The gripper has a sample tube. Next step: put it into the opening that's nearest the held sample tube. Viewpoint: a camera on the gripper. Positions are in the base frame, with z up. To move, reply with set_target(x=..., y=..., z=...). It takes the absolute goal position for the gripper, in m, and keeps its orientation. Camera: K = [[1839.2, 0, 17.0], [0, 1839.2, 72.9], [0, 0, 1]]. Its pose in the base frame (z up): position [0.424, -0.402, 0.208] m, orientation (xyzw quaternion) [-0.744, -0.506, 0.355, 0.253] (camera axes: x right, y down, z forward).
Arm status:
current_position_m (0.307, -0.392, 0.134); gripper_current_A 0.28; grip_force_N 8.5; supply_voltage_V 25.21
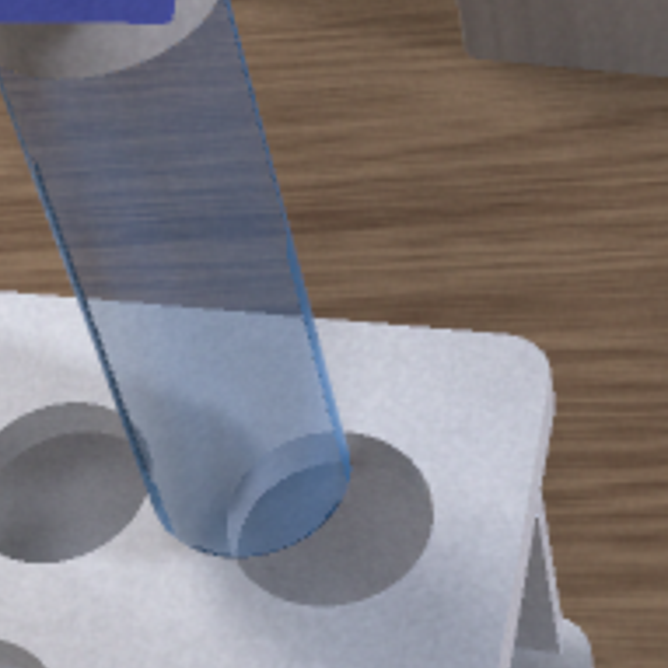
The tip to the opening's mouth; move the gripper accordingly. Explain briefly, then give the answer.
Now at (0.307, -0.392, 0.134)
Move by (0.003, 0.006, -0.006)
x: 0.307 + 0.003 = 0.310
y: -0.392 + 0.006 = -0.386
z: 0.134 - 0.006 = 0.128
=> set_target(x=0.310, y=-0.386, z=0.128)
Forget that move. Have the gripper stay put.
set_target(x=0.307, y=-0.392, z=0.134)
